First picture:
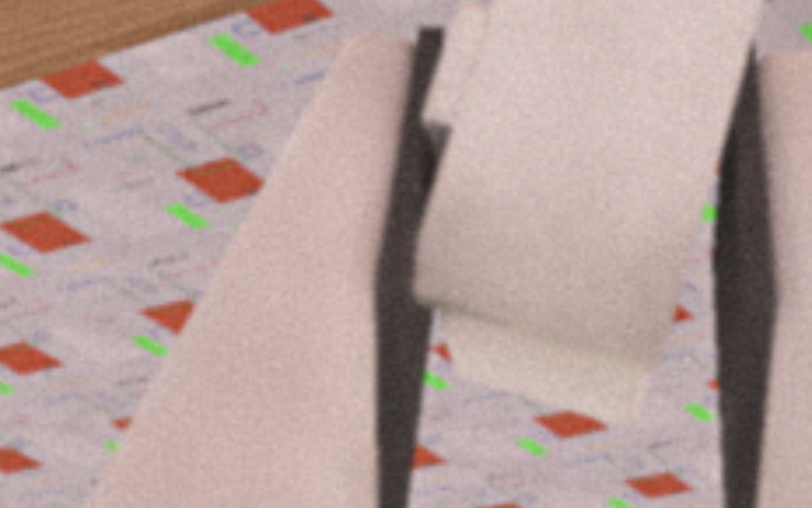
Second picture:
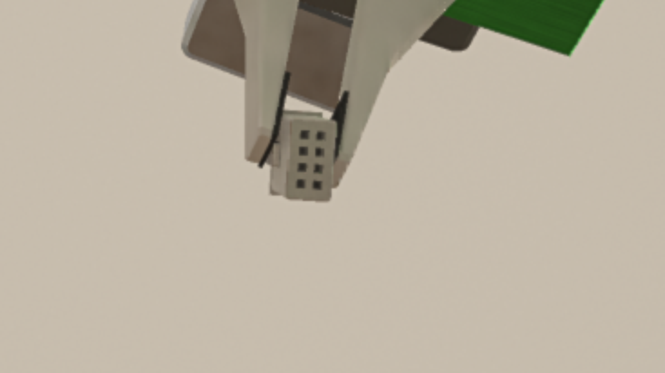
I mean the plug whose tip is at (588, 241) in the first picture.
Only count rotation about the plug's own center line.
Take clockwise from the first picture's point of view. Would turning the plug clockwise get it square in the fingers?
No
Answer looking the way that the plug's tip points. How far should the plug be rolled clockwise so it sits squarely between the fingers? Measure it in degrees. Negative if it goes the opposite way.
-14
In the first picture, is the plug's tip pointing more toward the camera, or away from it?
Away
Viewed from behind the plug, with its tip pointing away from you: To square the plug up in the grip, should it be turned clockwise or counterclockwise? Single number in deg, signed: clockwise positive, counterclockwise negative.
-14
